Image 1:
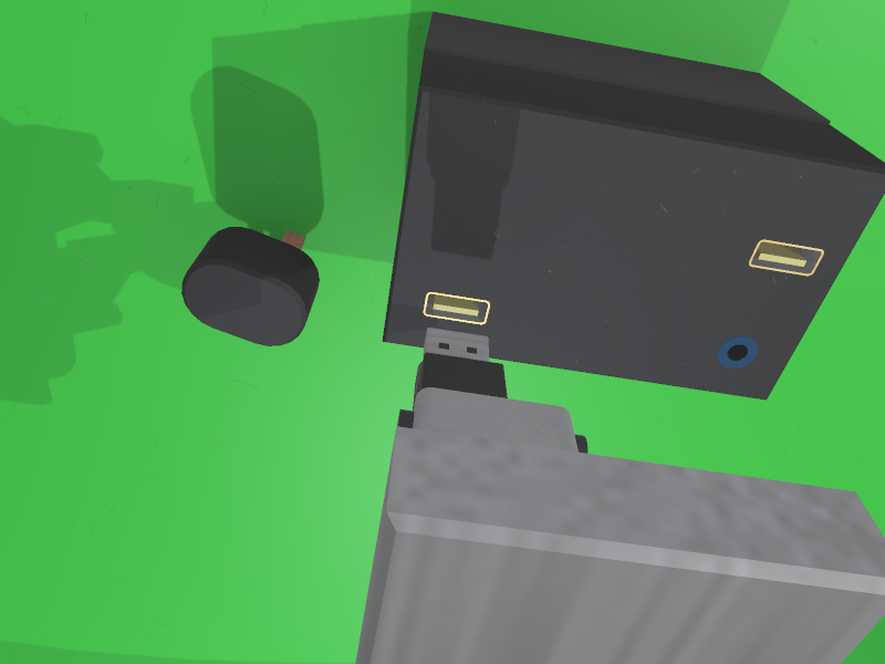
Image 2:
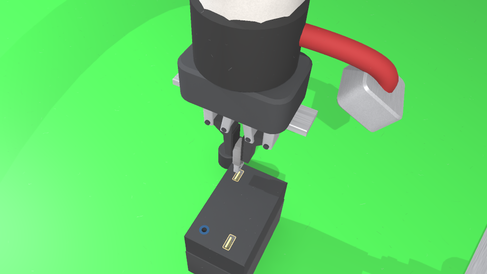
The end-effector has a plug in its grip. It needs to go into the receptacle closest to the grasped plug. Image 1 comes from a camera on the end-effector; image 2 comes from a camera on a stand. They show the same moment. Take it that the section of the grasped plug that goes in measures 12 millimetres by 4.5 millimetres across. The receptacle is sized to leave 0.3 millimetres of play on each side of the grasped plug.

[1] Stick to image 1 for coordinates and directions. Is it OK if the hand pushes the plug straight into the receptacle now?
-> Yes. It's lined up and straight, so push it straight in.
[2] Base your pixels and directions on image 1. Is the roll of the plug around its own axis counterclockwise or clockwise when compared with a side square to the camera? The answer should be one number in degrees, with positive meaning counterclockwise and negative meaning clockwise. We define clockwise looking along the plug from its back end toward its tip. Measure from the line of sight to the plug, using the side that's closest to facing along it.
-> -9
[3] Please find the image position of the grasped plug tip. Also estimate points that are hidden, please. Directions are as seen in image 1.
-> (455, 340)
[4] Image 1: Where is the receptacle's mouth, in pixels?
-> (456, 308)
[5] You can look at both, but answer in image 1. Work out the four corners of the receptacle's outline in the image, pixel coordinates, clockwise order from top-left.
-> (428, 293), (488, 302), (483, 323), (424, 313)
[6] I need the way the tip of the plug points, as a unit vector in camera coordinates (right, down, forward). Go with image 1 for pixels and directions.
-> [0.03, -0.56, 0.83]
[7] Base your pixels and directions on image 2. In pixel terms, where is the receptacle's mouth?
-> (238, 175)
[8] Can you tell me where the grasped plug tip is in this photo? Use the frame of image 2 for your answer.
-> (238, 167)
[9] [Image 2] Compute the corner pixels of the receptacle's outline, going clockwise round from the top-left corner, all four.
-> (238, 169), (243, 171), (237, 181), (232, 179)
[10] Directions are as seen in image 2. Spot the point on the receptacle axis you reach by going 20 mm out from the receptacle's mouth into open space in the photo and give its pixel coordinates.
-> (239, 162)
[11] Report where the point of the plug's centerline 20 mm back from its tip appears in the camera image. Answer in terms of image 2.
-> (239, 154)
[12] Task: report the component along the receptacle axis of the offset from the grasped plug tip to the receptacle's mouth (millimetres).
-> 11.8
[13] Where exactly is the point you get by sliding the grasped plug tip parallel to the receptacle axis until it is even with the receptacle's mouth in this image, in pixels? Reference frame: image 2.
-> (238, 175)
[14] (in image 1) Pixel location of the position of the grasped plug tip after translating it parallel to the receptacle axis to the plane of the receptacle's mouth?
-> (456, 308)
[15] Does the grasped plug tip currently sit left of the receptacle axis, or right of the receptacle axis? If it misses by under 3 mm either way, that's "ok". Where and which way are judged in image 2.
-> ok
